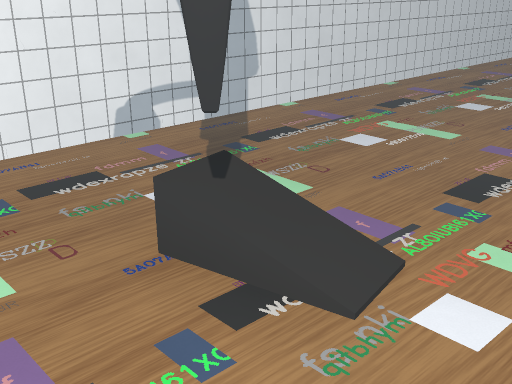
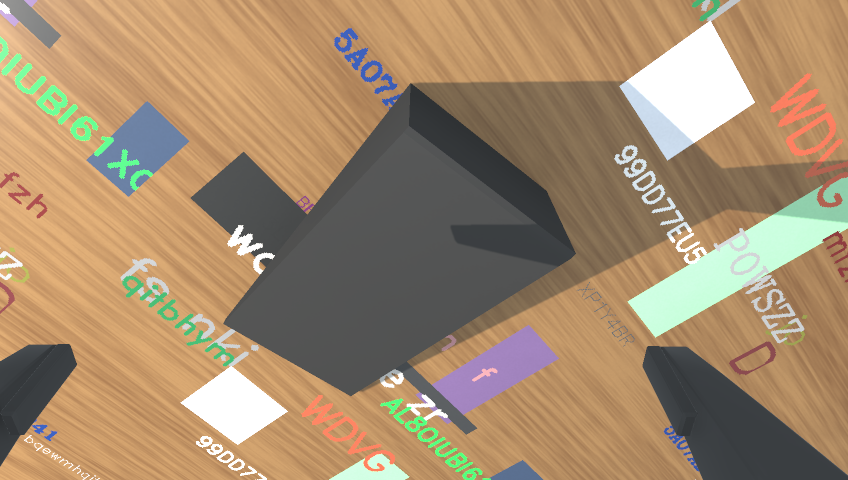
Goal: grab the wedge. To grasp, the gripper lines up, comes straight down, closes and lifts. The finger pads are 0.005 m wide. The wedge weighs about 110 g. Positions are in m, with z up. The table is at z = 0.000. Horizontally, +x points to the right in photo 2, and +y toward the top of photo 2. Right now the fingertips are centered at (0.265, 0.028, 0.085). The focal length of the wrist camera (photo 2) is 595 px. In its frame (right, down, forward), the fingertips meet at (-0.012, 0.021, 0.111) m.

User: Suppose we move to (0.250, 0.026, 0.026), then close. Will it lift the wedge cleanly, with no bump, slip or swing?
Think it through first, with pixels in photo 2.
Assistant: Open fingertips: (133, 220) and (520, 223)
Their height above the table: 0.026 m
Way in: a finger hits the wedge at (546, 240).
Answer: No.

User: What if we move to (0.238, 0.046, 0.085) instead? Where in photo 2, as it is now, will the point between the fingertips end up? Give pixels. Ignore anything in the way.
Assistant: (202, 274)

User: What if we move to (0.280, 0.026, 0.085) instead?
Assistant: (445, 362)
